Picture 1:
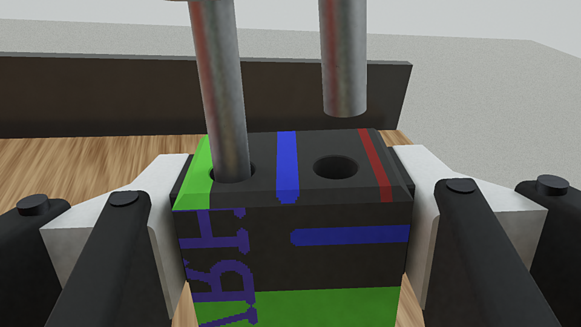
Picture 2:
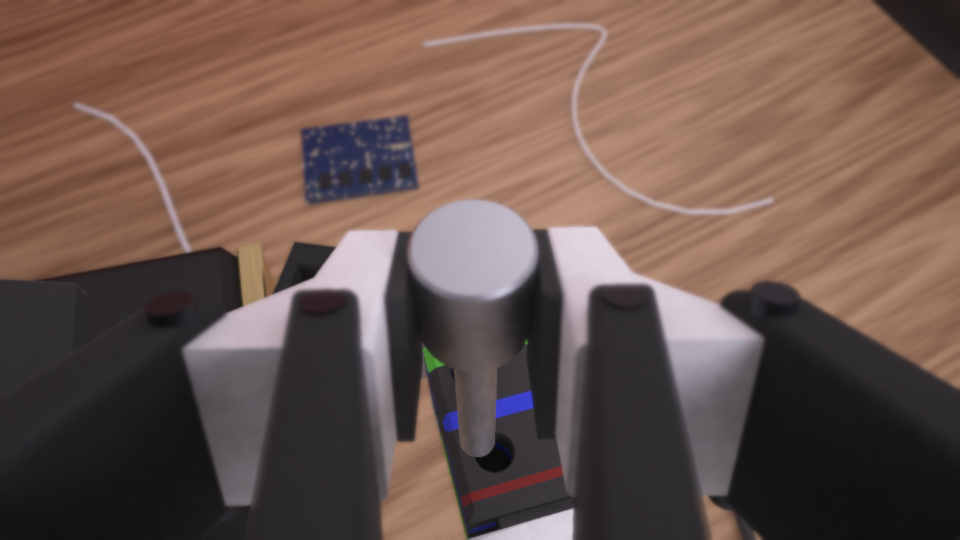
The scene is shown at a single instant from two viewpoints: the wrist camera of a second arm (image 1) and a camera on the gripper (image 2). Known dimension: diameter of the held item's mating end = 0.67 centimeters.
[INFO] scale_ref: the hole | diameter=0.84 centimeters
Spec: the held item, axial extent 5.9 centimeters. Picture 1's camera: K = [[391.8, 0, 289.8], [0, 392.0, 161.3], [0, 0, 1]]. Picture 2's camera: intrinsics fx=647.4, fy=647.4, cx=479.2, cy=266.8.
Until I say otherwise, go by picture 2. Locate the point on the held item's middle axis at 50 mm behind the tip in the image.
(473,290)
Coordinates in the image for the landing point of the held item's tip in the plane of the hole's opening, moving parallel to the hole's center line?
(477,460)
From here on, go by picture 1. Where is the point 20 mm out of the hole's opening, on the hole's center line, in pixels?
(338,57)
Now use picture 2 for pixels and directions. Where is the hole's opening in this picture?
(494,451)
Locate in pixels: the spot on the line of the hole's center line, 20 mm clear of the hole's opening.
(495,417)
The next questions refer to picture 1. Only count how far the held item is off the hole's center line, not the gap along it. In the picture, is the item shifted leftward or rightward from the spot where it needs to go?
It's shifted rightward.
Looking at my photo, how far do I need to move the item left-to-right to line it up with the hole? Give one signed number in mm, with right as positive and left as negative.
-1.3 mm
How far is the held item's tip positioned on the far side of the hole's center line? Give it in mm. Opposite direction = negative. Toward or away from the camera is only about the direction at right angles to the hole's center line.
-3.7
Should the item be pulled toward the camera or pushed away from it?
pushed
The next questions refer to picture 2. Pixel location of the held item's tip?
(477,440)
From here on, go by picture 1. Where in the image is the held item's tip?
(345,109)
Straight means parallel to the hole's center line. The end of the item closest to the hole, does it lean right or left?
It leans right.
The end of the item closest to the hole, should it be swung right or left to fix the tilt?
It should be swung left.
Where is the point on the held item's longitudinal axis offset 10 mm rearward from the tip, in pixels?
(343,45)
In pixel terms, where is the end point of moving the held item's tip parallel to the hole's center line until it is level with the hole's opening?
(342,177)
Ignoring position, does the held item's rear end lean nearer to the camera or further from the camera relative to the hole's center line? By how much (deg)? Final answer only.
0 deg
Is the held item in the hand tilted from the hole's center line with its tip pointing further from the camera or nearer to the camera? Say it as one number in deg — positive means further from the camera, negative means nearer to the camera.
0
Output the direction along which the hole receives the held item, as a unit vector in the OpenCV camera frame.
[0.03, 0.87, 0.50]
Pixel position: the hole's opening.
(335,166)
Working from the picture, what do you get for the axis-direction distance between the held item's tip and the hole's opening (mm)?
12.9 mm
